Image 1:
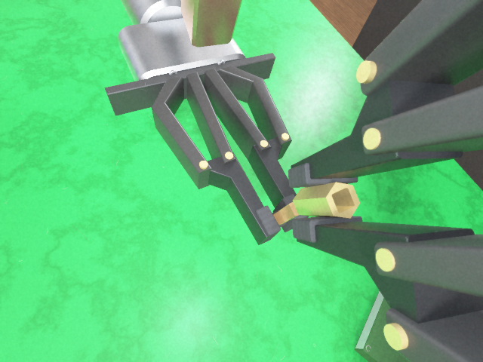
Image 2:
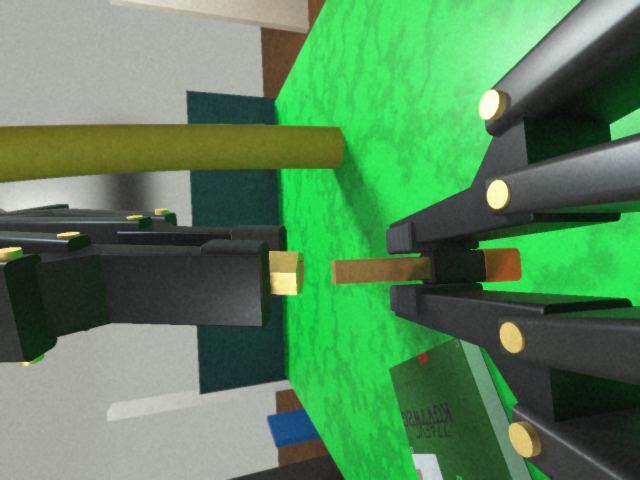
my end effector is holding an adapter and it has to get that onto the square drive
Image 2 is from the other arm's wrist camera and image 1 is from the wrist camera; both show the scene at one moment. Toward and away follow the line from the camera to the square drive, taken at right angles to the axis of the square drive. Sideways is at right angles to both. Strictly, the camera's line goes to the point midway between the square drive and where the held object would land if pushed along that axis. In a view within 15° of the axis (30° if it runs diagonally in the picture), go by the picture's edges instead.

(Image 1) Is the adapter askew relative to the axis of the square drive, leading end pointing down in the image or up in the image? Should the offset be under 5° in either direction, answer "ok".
up

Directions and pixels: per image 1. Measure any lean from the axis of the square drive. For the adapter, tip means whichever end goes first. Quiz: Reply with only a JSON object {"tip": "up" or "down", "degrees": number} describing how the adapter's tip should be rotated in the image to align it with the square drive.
{"tip": "down", "degrees": 13}

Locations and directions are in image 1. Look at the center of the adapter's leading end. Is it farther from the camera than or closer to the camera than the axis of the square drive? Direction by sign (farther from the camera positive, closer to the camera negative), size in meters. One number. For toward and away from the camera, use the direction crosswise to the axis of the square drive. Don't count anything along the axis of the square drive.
-0.0001
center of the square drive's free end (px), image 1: (297, 207)
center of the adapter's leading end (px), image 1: (306, 202)
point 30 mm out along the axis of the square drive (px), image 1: (333, 186)
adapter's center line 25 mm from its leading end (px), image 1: (342, 200)
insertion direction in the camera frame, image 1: [-0.22, 0.34, 0.91]
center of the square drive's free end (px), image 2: (333, 272)
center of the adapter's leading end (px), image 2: (301, 273)
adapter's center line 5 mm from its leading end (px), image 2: (282, 272)
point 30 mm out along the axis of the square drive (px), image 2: (219, 277)
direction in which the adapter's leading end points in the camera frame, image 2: [0.99, 0.02, -0.12]
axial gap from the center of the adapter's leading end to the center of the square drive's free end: 0.0088 m
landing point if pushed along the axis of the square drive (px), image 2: (333, 271)
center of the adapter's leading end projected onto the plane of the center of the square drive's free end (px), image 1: (297, 207)
